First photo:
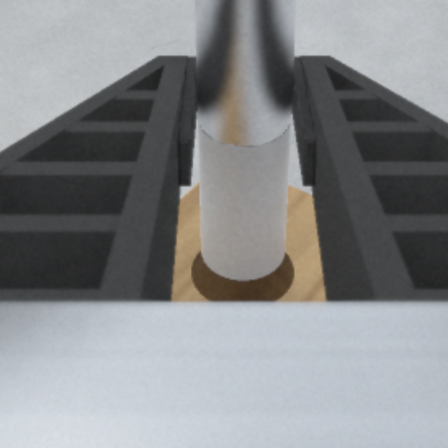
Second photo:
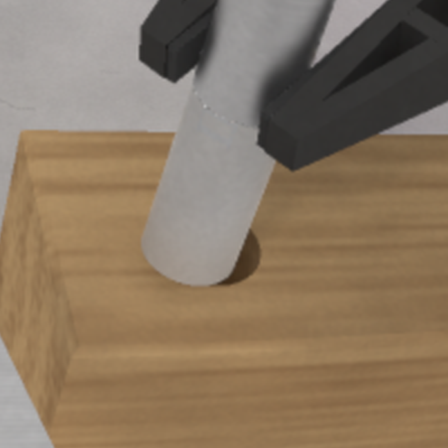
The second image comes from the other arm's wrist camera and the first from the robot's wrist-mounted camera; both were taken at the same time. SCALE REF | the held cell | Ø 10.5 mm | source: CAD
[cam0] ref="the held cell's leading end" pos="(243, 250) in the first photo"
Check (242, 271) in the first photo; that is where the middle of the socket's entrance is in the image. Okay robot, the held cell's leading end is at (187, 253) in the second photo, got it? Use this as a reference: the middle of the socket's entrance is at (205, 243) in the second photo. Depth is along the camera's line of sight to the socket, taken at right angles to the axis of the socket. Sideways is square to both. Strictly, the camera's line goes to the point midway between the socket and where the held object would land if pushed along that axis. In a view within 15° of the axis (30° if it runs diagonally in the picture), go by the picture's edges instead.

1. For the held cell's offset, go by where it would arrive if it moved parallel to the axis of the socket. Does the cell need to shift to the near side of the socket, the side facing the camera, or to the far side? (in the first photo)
near
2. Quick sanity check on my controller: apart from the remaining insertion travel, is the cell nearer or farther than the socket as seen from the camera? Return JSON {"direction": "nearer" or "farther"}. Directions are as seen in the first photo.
{"direction": "farther"}
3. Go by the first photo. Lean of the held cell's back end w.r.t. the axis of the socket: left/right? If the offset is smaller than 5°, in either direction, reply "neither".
neither
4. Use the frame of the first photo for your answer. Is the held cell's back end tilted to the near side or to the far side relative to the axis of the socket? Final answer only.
Near side
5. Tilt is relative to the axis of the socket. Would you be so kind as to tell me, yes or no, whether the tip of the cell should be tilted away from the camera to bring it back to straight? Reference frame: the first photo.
No
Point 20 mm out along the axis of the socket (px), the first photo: (243, 143)
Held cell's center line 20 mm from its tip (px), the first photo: (244, 128)
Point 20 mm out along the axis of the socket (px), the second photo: (253, 102)
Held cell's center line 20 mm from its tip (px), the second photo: (239, 108)
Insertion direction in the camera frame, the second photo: [-0.11, 0.77, 0.63]
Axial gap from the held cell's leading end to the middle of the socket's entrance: 0 mm
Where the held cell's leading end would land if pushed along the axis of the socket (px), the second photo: (186, 255)
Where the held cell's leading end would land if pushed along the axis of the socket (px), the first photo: (243, 252)
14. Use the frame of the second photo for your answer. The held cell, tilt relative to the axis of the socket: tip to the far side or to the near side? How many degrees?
2° to the near side
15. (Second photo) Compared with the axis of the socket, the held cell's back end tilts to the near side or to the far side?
Far side
